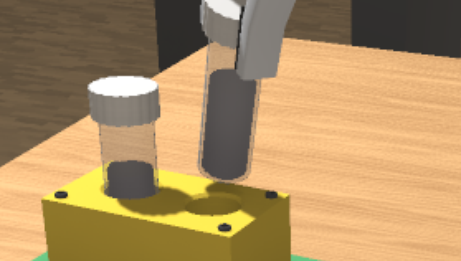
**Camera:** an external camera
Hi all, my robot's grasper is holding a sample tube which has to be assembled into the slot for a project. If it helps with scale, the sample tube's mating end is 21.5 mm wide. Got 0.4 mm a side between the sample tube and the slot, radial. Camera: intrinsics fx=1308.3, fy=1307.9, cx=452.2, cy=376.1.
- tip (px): [223, 169]
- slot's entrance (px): [212, 203]
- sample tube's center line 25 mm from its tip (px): [229, 118]
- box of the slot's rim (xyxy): [184, 193, 241, 214]
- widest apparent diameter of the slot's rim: 56 px
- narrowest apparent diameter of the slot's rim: 21 px
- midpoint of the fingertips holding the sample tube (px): [237, 48]
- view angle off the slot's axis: 68°
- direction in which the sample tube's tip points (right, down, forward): [-0.20, 0.71, 0.68]
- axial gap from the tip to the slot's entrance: 7 mm
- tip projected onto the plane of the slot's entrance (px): [224, 184]
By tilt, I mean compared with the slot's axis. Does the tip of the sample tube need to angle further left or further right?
Further right
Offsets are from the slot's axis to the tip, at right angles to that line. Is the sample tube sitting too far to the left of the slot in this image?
No
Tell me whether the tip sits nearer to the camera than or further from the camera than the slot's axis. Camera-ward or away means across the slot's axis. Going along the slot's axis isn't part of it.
further
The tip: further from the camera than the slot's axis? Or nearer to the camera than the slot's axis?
further
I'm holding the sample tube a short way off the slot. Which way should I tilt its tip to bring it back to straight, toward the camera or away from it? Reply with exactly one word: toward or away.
toward
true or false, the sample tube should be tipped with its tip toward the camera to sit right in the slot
true
